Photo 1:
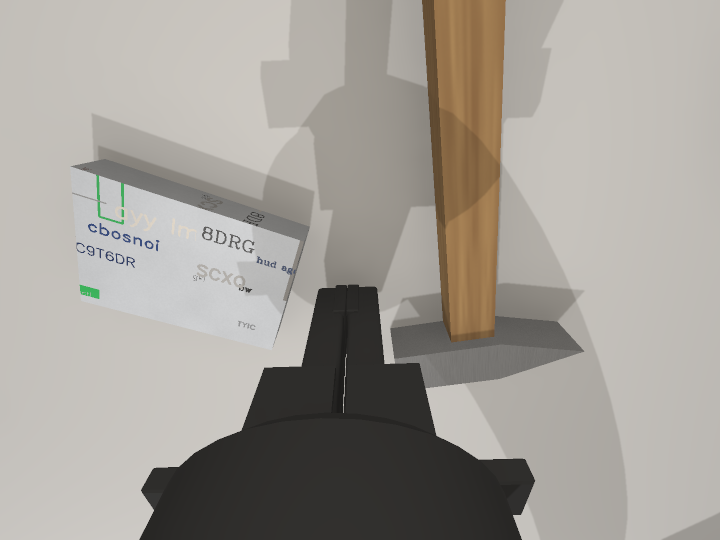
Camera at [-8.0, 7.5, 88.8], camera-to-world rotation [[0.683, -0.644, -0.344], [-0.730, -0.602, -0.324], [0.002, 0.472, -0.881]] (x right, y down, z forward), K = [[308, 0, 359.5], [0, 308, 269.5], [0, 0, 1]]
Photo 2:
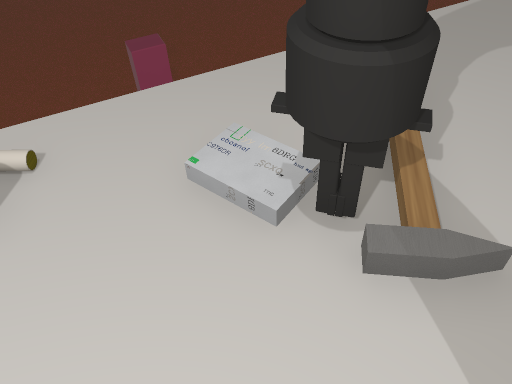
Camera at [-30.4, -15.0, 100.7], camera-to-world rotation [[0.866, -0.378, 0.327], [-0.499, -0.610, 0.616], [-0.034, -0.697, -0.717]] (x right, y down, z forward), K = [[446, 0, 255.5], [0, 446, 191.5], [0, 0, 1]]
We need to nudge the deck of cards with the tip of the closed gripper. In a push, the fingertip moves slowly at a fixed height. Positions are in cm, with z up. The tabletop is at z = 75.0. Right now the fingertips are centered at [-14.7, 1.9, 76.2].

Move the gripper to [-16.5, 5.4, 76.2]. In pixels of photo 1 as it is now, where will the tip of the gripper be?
[270, 286]

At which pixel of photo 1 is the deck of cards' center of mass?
[196, 263]

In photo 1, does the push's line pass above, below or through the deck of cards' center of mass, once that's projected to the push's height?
Through it

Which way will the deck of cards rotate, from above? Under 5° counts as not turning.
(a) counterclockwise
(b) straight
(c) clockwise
b
